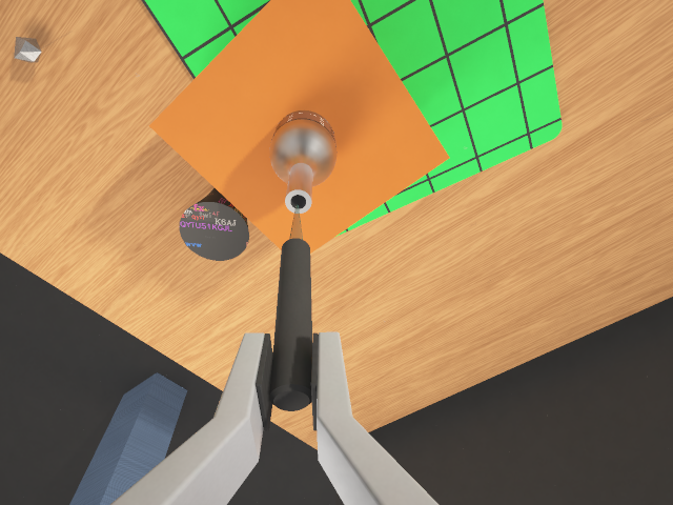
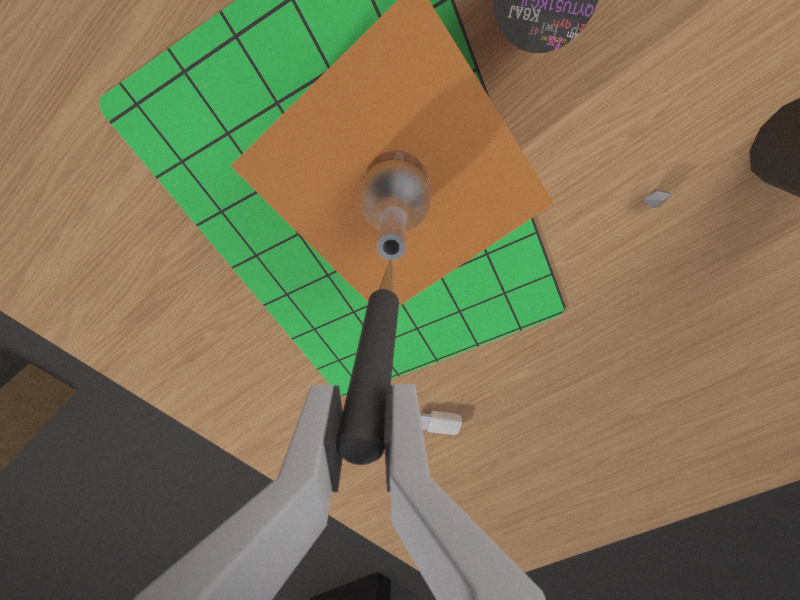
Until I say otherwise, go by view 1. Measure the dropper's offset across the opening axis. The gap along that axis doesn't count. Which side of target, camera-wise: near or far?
Near.
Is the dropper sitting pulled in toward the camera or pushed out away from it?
Pulled in toward the camera, 2.1 mm.
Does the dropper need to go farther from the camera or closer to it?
Farther from the camera, by 2.1 mm.
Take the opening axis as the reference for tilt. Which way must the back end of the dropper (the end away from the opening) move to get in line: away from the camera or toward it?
Toward it
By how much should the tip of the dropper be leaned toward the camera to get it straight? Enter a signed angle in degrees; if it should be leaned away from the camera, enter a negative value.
-2°
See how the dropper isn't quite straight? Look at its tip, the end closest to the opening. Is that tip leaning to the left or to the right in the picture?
Left
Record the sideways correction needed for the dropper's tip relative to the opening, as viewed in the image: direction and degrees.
Right, 2°
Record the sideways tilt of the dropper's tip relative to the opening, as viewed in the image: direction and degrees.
Left, 2°
